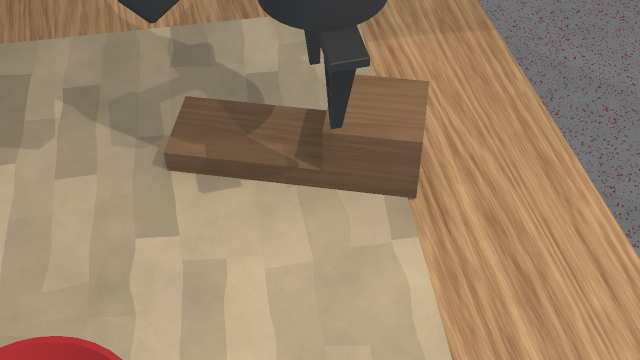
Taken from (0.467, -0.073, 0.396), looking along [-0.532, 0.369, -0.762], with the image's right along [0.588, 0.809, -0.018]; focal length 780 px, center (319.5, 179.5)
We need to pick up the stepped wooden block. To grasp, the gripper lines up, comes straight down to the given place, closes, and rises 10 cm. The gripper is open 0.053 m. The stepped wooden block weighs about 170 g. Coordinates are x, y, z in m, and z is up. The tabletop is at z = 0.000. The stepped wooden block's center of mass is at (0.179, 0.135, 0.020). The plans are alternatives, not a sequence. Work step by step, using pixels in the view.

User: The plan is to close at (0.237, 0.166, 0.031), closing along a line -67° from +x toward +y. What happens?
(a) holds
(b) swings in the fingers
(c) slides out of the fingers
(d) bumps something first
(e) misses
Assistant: Open fingertips: (402, 185) and (440, 131)
Their height above the table: 0.031 m
Way in: clear.
The fingers overlap it by 0.022 m from their tips.
They meet a corner or a slope.
That's too steep for friction to hold.
Answer: c

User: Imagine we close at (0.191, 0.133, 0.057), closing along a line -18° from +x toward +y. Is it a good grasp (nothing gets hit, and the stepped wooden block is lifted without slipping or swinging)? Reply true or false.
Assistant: Open fingertips: (323, 81) and (350, 138)
Their height above the table: 0.057 m
Way in: clear.
Between the pads: nothing. They close 0.004 m short of it.
Answer: false
